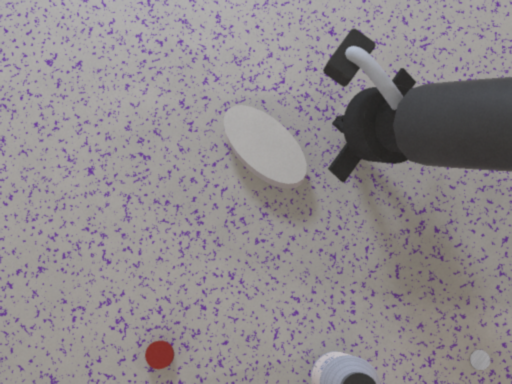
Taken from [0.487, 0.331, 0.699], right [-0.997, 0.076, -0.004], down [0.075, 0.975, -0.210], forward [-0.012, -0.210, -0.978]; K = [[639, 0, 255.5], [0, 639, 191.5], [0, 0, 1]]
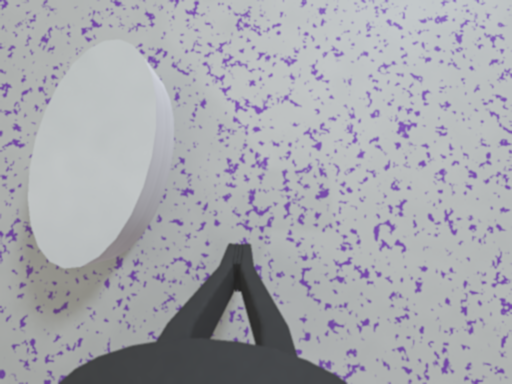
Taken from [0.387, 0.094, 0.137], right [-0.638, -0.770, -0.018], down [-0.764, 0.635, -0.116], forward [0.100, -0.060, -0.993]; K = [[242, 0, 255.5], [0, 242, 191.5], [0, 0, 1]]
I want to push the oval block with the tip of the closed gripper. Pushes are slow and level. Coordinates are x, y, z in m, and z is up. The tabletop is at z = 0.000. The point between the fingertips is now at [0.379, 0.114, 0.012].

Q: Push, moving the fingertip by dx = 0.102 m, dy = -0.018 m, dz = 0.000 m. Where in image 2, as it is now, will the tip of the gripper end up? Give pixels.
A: [149, 89]

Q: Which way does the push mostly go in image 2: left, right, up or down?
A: up

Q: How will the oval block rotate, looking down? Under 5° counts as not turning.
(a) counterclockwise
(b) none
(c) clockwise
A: a

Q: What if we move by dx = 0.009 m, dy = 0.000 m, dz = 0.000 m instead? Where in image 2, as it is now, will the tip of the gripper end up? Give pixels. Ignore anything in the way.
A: [228, 242]

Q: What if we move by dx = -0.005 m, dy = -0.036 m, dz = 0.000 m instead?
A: [301, 219]
